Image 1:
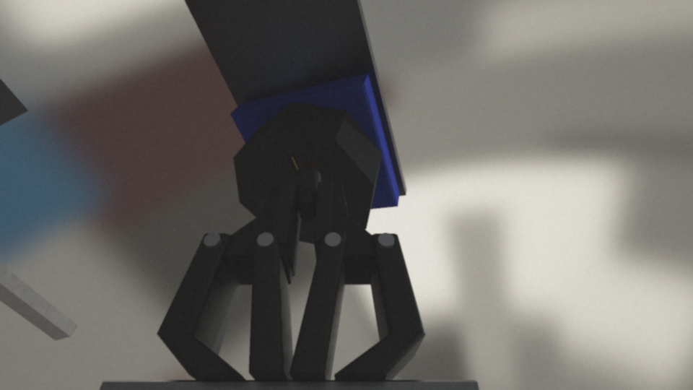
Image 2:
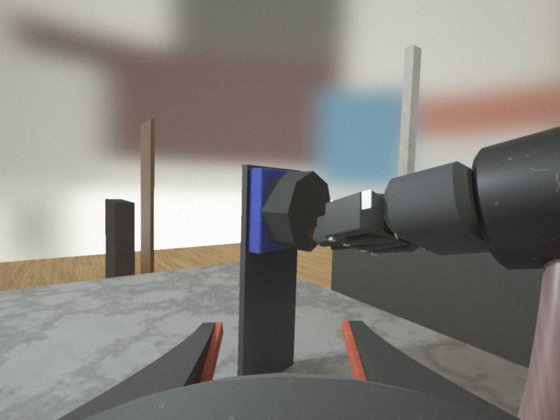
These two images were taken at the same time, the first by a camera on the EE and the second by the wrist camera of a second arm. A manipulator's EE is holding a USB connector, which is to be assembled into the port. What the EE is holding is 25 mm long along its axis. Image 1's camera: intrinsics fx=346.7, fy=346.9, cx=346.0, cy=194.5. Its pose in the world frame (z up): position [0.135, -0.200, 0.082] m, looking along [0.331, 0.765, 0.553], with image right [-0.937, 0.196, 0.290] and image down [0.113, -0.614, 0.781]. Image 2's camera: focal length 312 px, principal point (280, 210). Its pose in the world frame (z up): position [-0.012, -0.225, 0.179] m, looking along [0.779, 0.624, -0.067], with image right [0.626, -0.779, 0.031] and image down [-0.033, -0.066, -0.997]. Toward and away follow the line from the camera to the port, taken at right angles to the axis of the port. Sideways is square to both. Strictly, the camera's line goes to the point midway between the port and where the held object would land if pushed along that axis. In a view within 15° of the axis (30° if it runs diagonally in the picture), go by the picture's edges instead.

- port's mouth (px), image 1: (294, 164)
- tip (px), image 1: (312, 172)
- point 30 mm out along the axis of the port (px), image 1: (268, 210)
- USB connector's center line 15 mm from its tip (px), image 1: (309, 194)
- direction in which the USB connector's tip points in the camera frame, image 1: [0.00, -0.57, 0.82]
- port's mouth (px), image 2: (309, 231)
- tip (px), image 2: (310, 232)
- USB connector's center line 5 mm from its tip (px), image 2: (315, 233)
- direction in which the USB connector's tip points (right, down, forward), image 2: [-0.63, -0.08, 0.77]
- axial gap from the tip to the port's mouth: 7.9 mm
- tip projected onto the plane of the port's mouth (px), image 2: (302, 231)
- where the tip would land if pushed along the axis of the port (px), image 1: (317, 161)
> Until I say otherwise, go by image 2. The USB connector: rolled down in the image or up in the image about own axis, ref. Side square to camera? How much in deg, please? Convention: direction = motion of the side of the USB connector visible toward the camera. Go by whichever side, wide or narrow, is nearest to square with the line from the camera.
Unclear from this view: probably between 11.0° up and 32.0° down. I'd look again from closer, or from another side.
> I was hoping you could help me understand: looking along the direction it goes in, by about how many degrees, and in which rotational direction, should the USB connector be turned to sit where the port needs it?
16.8° counterclockwise
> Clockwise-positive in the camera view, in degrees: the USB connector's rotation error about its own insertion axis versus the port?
16.8°
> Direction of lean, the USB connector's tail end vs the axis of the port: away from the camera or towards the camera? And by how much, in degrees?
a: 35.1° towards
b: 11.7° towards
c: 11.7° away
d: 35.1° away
b
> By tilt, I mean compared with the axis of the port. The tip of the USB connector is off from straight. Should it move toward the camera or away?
toward
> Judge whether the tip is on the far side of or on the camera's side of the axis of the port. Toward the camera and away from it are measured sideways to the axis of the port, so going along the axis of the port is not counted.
camera's side
